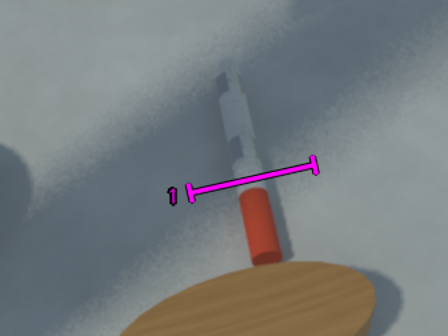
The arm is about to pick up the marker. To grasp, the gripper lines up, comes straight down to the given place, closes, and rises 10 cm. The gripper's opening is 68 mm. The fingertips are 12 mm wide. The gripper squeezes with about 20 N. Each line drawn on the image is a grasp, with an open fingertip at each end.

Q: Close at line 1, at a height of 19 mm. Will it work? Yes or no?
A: No
